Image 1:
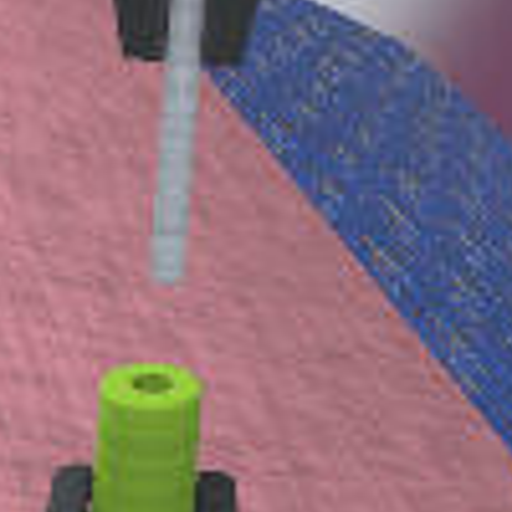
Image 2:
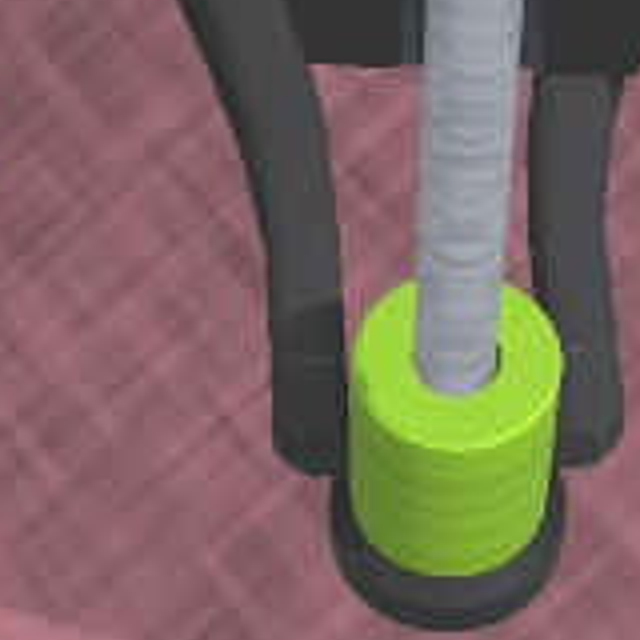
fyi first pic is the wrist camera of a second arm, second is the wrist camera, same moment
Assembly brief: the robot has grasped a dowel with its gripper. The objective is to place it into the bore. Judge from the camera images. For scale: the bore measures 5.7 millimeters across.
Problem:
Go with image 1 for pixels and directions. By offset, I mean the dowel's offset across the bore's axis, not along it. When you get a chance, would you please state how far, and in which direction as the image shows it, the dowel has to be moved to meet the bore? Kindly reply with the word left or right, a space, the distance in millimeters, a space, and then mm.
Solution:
left 1 mm
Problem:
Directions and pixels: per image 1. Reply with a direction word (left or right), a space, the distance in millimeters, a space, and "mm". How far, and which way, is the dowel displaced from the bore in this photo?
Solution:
right 1 mm
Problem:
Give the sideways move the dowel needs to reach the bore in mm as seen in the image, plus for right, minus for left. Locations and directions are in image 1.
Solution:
-1 mm
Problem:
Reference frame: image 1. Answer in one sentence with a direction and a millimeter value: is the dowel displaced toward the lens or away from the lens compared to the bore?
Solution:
It is displaced 7 mm away from the lens.
